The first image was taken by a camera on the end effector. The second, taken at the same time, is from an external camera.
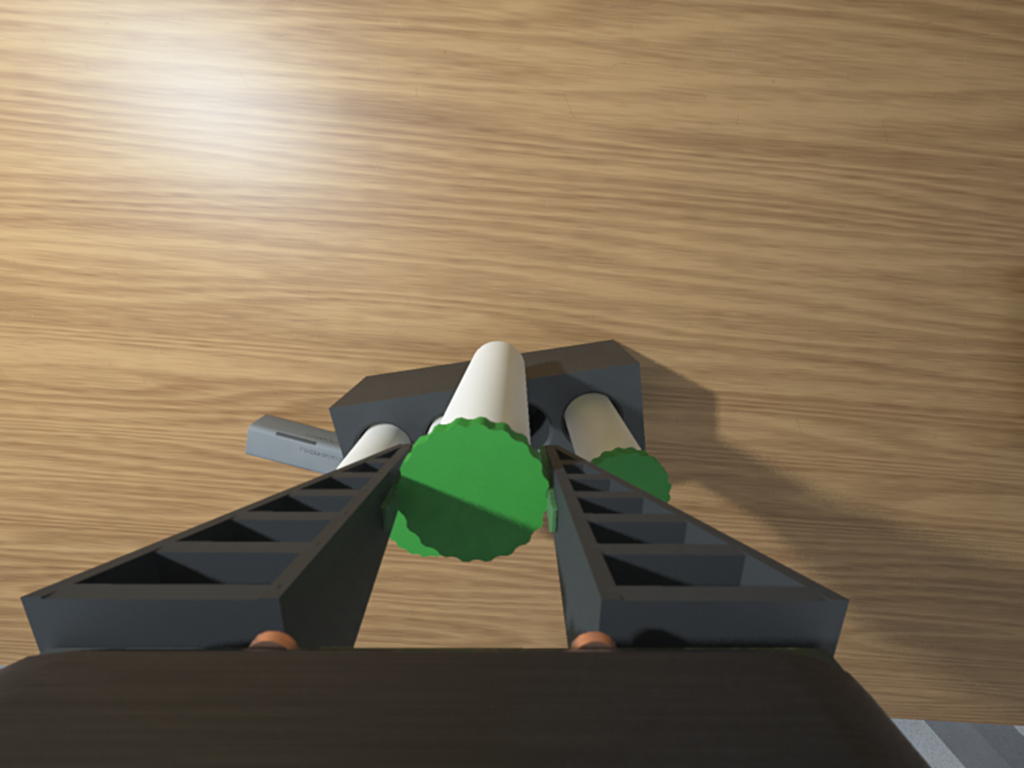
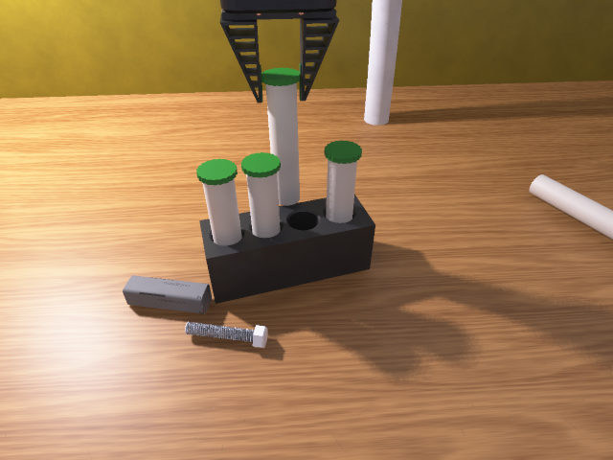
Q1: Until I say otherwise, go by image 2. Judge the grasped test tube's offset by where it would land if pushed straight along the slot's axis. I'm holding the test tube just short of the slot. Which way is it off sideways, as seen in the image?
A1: Left.

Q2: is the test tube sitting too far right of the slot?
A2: no

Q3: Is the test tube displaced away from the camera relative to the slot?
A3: Yes

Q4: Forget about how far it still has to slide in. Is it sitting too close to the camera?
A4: No

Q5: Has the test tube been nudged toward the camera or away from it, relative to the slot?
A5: Away from it

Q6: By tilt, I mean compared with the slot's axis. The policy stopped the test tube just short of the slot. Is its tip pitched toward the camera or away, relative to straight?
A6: Its tip is pitched toward the camera.
